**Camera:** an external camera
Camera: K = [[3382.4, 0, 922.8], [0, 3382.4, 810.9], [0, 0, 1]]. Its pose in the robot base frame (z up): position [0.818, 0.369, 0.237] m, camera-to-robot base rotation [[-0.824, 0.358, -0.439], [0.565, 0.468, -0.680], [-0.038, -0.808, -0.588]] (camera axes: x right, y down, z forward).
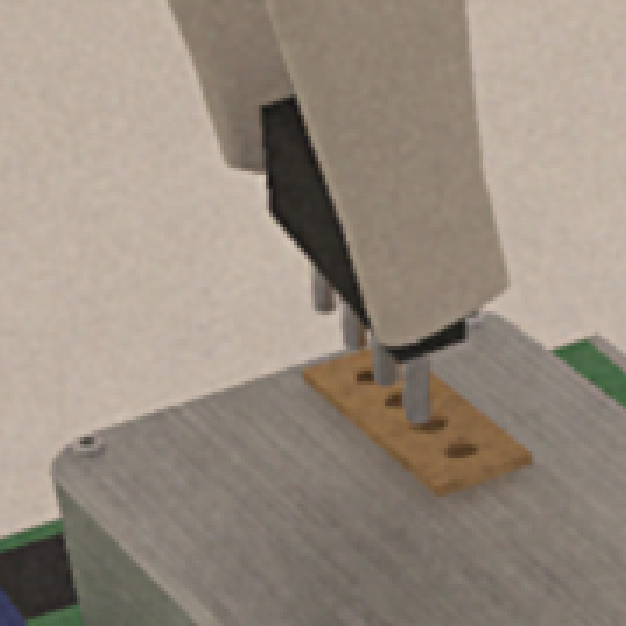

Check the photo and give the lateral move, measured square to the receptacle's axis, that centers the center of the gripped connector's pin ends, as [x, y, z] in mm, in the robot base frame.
[-5.8, -2.5, 0.0]

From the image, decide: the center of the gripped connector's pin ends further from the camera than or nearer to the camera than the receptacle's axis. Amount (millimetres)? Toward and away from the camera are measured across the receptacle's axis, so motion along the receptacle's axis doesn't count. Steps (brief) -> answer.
Bottom at [371, 359], receptacle at [414, 410]
Gap along the axis ≈ 10.2 mm
Pushed straight in, it lands at [382, 432]
Its miss has a component of 17.9 px nearer to the camera
Scale that way ≈ 3.88 px/mm
Offset = 17.9 / 3.88 = 4.6 mm
Answer: 4.6 mm nearer

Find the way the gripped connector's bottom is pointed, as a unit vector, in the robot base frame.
[-0.02, -0.21, -0.98]

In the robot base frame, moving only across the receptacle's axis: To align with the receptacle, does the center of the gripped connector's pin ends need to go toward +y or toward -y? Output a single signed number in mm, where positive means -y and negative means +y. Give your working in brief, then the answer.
Move to the right ≈ 4.3 mm, along [-0.92, 0.39, 0.00]
Move further from the camera ≈ 4.6 mm, along [-0.39, -0.92, 0.00]
y: 4.3 × 0.39 + 4.6 × -0.92 = -2.6 mm
Answer: +2.6

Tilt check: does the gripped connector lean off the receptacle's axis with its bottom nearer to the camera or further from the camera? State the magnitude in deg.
12° further

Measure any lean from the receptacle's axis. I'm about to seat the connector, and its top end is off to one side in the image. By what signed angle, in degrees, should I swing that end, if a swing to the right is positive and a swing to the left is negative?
-4°

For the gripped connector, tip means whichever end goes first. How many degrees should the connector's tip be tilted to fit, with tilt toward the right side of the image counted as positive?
4°

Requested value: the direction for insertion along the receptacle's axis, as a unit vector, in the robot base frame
[0.00, 0.00, -1.00]
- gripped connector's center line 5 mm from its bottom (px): [369, 327]
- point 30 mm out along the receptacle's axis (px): [382, 191]
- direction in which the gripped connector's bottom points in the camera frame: [-0.07, 0.69, 0.72]
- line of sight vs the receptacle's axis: 61°
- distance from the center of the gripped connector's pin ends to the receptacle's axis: 6.3 mm
